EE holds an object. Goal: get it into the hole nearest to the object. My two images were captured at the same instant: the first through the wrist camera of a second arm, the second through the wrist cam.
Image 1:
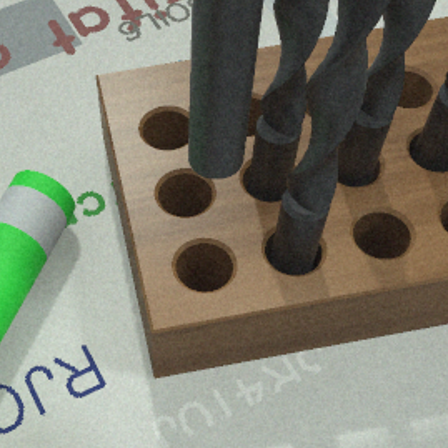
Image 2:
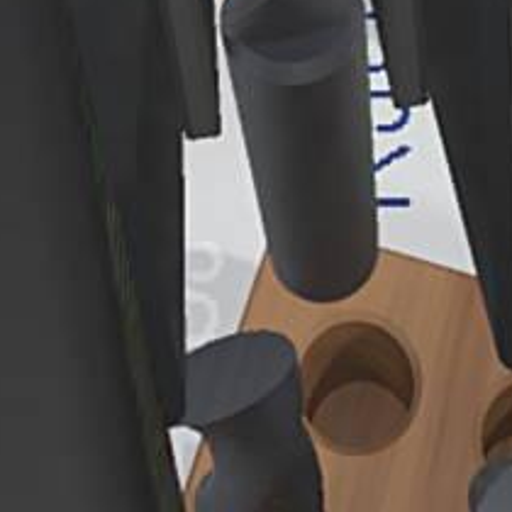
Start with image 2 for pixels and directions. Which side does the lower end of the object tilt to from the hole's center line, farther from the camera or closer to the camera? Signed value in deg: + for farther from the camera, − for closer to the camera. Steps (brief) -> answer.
If it were straight, the object would be seen about 21° from end-on
It's seen about 21° from end-on
Its rear end leans 21 - 21 = 0°
Answer: 0
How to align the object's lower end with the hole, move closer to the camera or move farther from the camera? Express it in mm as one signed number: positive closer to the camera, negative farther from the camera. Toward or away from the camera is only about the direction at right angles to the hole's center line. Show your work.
Image 2: lower end at (324, 249), hole at (355, 380)
Image 1: lower end at (215, 160), hole at (204, 265)
Let g be the gap along the axis, d the offset away from image 2's camera, and s the offset to the right in image 2
s ≈ -1.3 mm
In image 2 it looks 10.1 mm out along the axis: 0.28 g + 0.96 d + 0.01 s = 10.1
In image 1 it looks 17.9 mm out along the axis: 0.53 g - 0.55 d + 0.64 s = 17.9
Solving: g = 35.5 mm, d = 0.2 mm
Answer: 0.2
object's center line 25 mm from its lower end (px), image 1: (224, 45)
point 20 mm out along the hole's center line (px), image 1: (208, 209)
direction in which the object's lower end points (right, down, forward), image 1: [0.04, 0.46, 0.89]
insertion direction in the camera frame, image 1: [0.04, 0.46, 0.88]
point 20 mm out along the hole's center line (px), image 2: (347, 313)
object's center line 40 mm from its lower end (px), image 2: (291, 6)
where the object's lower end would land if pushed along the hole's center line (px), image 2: (342, 379)
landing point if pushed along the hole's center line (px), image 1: (207, 269)
